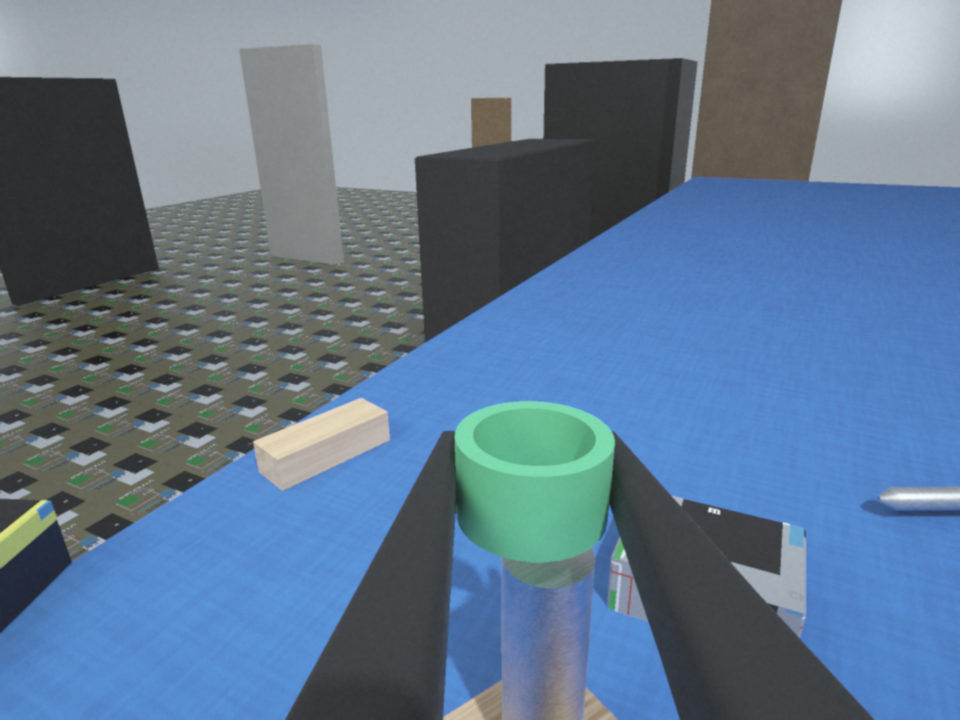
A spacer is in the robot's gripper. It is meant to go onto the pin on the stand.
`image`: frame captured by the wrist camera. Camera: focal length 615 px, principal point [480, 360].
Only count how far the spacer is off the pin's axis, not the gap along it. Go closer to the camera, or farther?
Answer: Farther.
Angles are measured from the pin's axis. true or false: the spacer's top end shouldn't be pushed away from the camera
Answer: true
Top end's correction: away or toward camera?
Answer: toward
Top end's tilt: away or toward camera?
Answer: away
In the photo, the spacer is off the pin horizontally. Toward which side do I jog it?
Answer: The right side
